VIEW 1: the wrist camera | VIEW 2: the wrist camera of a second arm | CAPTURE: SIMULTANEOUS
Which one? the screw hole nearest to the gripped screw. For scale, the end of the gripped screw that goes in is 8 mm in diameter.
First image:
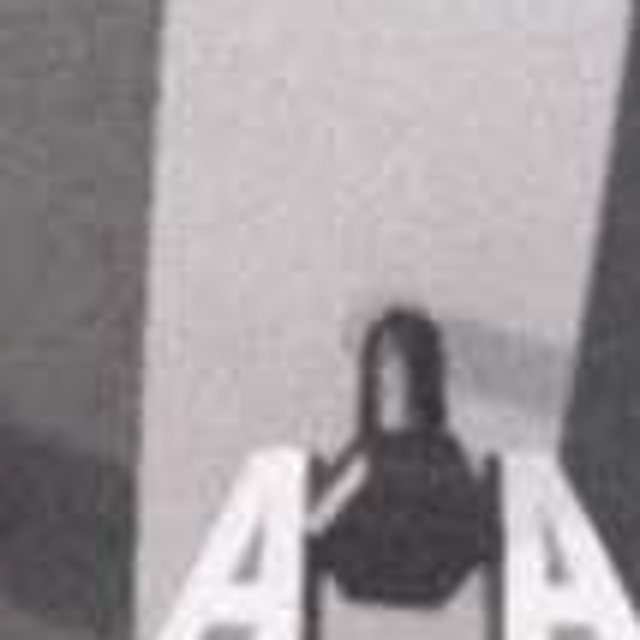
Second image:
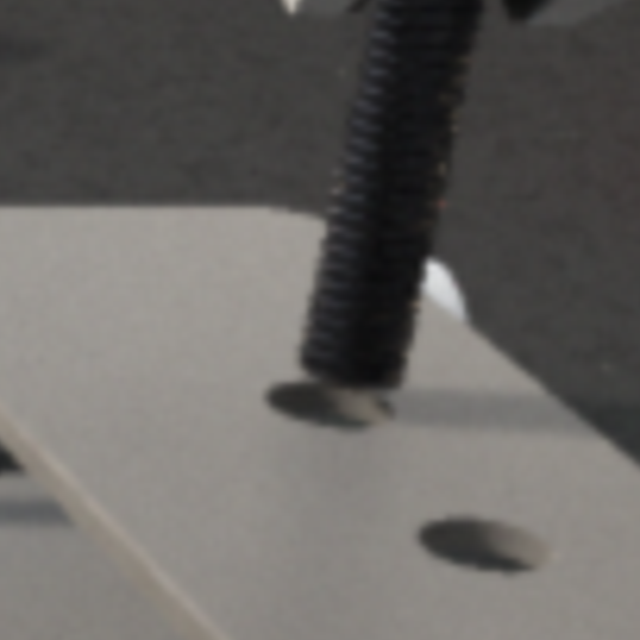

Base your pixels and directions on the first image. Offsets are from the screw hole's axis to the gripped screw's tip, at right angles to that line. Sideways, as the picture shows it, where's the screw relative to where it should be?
Too far right
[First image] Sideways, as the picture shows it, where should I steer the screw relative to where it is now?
Further left
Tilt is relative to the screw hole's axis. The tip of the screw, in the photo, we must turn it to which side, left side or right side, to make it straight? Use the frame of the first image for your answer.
right
